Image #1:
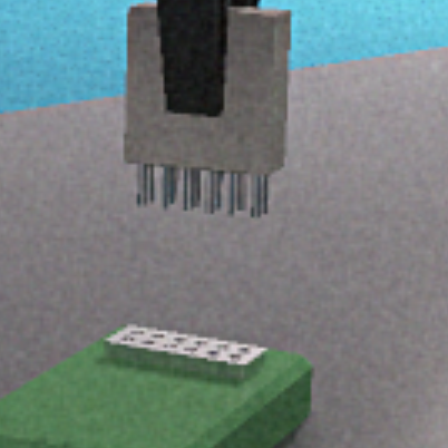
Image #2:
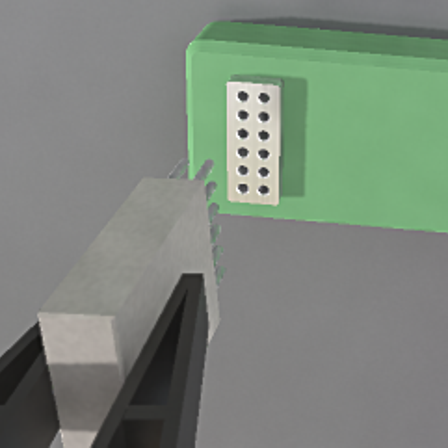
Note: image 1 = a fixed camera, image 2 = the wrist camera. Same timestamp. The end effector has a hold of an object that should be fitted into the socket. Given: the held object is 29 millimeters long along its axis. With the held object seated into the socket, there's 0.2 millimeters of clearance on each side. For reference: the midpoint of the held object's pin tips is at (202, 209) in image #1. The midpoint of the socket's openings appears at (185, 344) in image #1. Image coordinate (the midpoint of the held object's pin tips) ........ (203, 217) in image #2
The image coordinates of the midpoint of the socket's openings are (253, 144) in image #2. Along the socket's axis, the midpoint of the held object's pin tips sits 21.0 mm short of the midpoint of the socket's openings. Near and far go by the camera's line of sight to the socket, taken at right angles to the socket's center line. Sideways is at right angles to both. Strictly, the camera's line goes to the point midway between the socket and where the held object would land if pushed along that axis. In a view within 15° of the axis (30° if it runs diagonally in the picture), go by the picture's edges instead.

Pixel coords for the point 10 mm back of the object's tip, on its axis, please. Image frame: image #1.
(204, 141)
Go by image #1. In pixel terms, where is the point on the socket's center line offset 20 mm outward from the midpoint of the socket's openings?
(189, 215)
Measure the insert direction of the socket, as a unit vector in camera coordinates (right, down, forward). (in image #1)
[-0.01, 0.96, 0.27]
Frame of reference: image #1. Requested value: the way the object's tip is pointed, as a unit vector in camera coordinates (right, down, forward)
[-0.02, 0.97, 0.24]
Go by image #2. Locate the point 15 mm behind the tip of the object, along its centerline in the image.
(154, 297)
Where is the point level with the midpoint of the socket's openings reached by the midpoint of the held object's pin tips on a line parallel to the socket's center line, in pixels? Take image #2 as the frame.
(249, 135)
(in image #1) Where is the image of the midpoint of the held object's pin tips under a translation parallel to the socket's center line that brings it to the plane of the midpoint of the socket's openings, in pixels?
(197, 345)
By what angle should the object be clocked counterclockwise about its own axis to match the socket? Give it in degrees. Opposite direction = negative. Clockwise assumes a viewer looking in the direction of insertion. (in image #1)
-4
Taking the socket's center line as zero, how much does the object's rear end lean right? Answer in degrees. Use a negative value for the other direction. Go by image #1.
0
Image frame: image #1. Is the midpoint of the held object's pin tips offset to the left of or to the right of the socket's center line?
Right
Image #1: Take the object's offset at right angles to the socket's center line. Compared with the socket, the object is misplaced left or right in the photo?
Right
